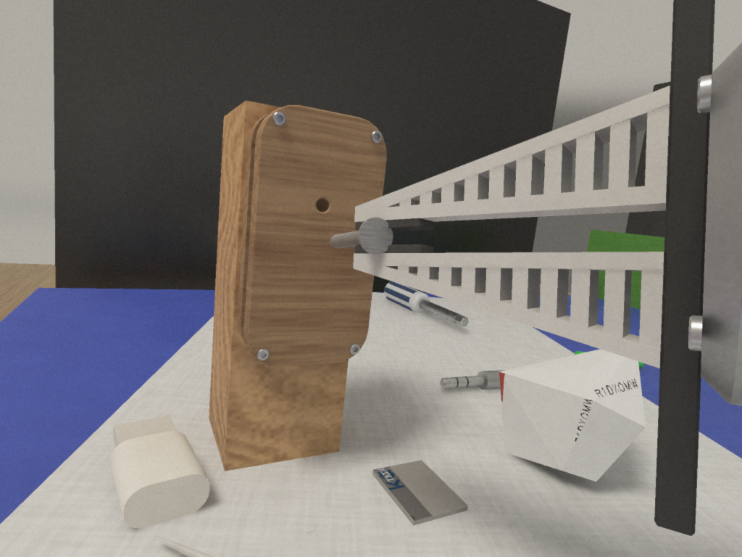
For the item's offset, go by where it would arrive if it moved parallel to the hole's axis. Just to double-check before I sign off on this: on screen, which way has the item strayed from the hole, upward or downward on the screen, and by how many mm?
Downward, 11.7 mm
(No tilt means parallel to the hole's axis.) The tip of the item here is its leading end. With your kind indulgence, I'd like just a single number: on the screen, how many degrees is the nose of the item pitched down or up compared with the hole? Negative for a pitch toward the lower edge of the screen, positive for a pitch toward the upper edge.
-9°
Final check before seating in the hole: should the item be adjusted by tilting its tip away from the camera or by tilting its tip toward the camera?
It should be adjusted by tilting its tip 4° toward the camera.
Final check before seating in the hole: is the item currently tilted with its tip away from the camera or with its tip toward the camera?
It is tilted with its tip 4° away from the camera.
